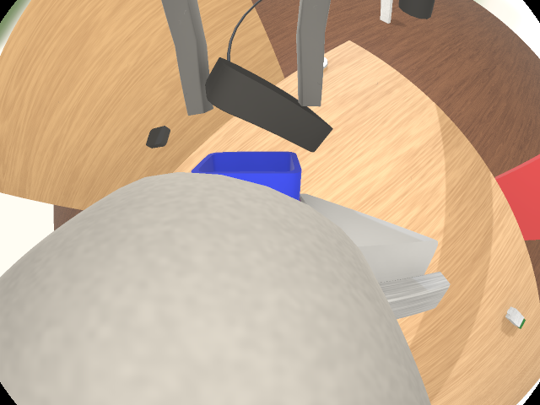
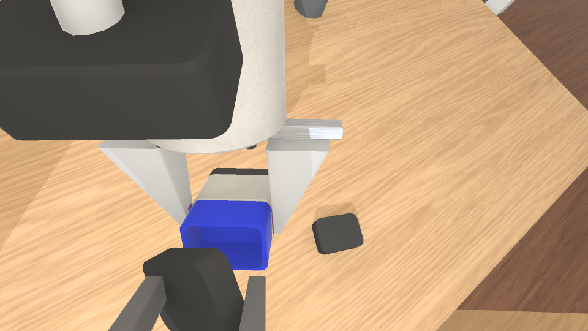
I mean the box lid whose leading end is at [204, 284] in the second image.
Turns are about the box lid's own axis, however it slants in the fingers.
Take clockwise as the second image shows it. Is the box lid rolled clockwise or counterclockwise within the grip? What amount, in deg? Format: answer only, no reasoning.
22° counterclockwise
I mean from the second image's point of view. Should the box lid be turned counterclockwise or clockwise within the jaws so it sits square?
Clockwise
